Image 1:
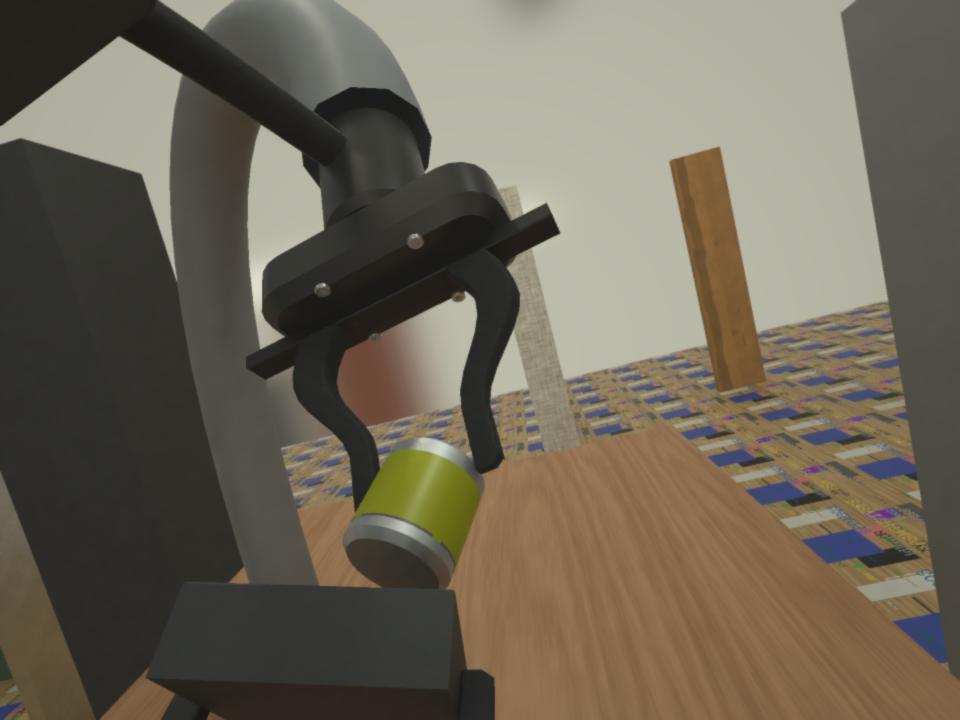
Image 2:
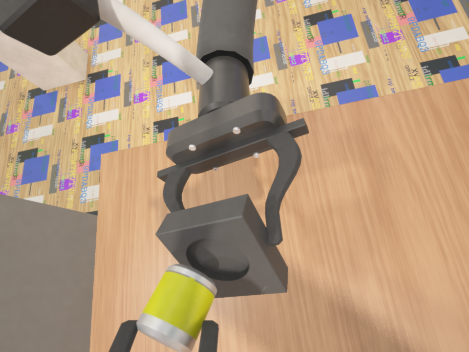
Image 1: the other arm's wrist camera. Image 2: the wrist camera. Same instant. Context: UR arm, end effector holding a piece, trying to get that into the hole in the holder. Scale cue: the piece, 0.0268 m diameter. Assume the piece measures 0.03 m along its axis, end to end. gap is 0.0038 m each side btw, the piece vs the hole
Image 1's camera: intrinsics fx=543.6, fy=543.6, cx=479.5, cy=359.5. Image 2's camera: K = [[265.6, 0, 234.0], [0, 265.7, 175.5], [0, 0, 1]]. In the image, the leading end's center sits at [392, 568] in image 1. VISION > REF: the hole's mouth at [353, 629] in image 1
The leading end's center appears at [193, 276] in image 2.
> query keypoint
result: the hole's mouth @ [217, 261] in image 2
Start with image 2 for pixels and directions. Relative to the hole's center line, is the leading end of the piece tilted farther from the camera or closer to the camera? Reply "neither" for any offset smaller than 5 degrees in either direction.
closer
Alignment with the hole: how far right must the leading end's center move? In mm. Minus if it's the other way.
8.9
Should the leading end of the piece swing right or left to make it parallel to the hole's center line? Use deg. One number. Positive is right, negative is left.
-7
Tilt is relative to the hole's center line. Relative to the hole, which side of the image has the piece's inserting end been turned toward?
Right
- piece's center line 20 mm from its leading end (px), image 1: [424, 498]
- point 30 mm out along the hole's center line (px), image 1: [376, 504]
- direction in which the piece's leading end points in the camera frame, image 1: [-0.30, 0.62, -0.73]
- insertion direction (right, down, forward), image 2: [0.20, -0.57, 0.79]
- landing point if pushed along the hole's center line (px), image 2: [200, 256]
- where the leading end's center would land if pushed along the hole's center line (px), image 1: [384, 623]
